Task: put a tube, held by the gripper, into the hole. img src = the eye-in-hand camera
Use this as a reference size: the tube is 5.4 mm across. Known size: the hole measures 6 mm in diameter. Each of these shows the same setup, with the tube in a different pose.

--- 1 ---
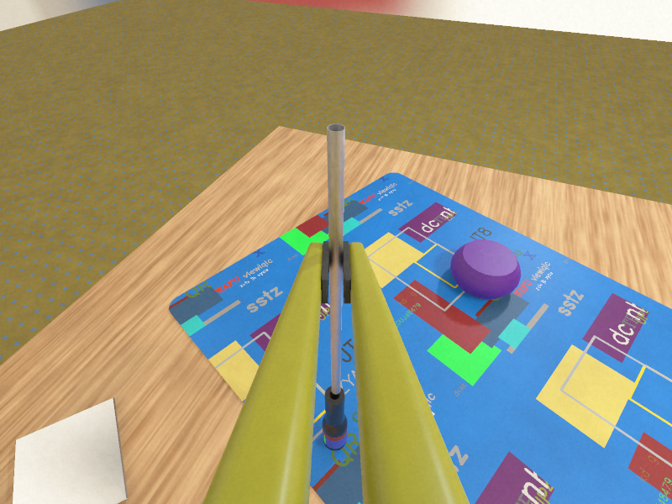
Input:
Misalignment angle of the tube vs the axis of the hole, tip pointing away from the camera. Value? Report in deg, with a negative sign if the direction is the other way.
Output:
0

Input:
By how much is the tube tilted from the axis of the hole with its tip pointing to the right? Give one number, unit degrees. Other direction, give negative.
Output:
0

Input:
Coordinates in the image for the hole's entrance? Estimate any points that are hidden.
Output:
(334, 394)

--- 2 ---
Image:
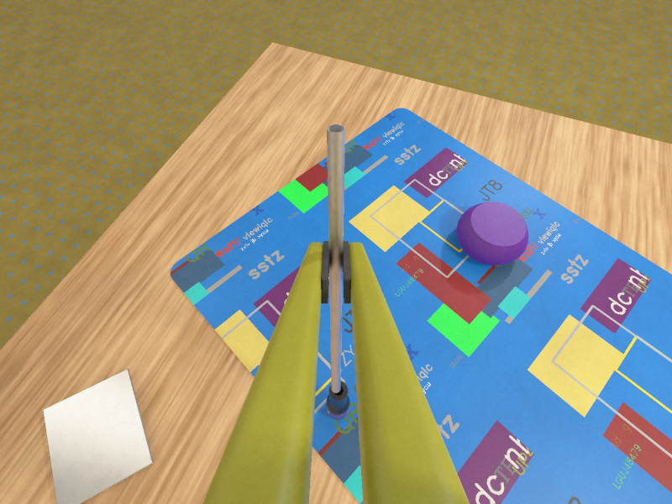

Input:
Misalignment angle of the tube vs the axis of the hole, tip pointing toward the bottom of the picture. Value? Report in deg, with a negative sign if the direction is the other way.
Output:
15

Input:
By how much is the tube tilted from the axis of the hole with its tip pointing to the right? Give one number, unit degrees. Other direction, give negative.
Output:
0

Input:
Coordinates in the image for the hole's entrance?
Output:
(338, 390)

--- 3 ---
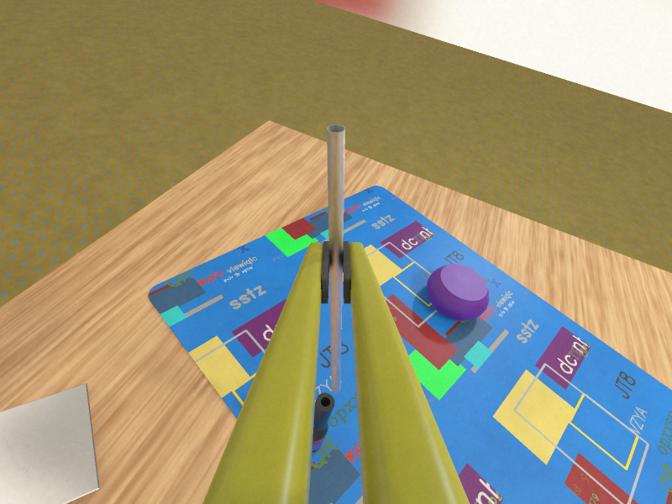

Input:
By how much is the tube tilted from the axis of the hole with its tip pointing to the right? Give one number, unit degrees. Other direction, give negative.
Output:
10

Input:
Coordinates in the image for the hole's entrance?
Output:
(325, 401)

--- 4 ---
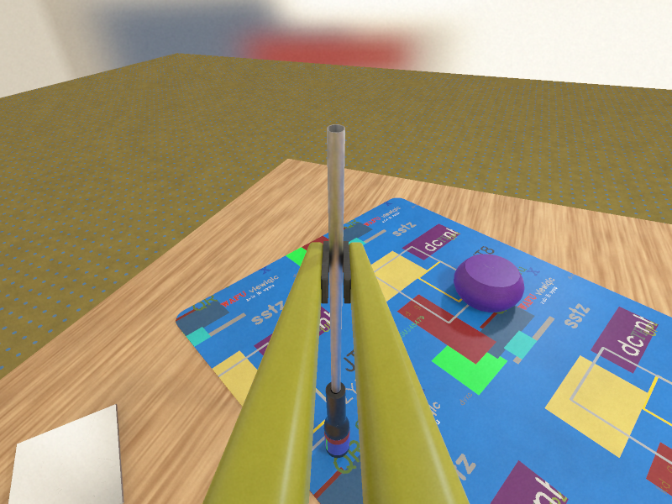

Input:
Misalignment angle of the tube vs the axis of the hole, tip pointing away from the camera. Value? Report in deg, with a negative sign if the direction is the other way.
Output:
7

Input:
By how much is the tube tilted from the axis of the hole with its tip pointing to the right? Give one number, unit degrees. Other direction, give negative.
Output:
-1

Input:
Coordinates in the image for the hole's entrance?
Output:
(335, 389)

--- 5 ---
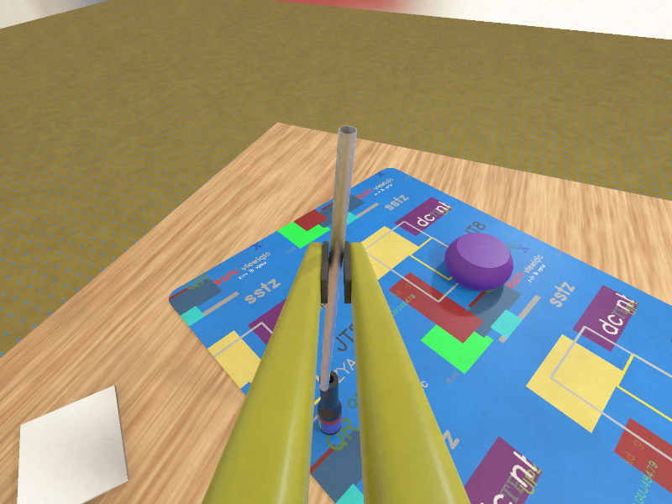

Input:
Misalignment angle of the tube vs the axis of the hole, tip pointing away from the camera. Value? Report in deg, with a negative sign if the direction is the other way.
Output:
1

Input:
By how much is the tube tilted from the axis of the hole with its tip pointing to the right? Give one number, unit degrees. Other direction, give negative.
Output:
-4

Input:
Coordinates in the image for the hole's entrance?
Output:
(328, 379)

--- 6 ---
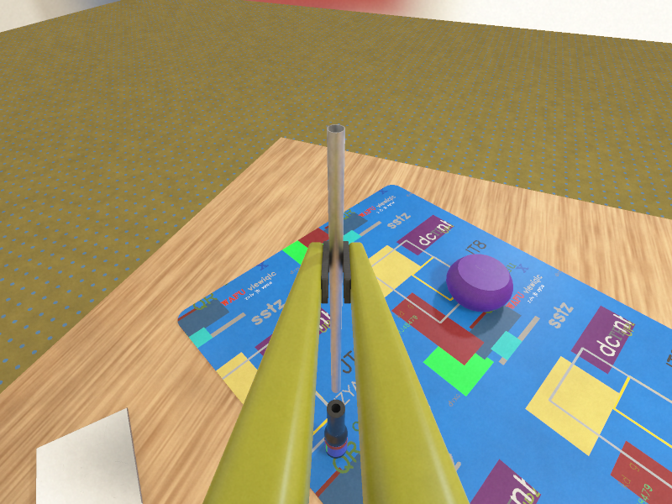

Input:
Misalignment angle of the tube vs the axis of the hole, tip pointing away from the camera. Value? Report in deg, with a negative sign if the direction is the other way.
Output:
0

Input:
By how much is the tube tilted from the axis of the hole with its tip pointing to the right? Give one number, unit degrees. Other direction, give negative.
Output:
0

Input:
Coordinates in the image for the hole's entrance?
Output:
(336, 408)

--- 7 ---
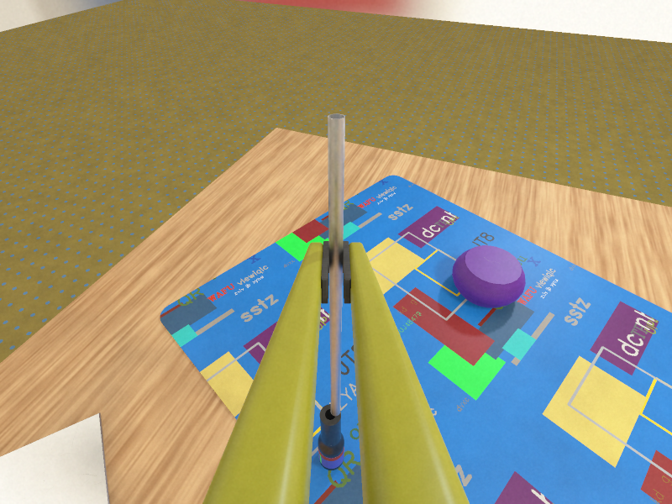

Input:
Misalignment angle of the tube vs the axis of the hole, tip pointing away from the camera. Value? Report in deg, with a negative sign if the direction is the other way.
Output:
-7

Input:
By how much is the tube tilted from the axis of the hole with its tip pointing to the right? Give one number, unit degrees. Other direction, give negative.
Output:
0

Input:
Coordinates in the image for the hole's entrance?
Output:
(330, 414)

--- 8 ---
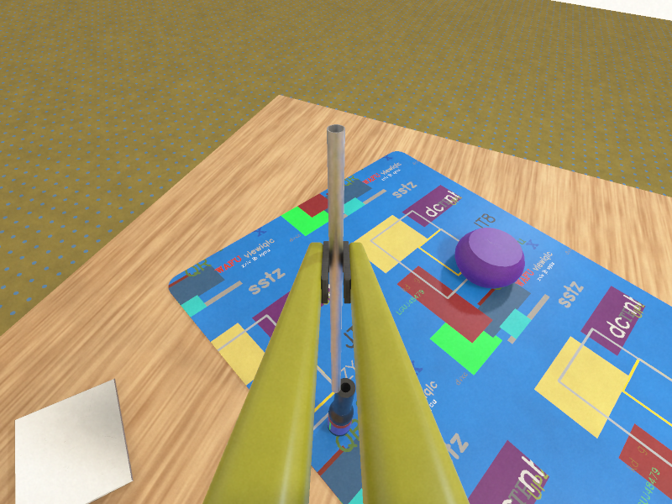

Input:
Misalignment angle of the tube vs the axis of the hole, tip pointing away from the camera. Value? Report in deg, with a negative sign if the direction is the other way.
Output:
-4

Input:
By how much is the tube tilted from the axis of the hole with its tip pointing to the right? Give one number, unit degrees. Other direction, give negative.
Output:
4

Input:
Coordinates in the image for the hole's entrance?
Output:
(345, 387)
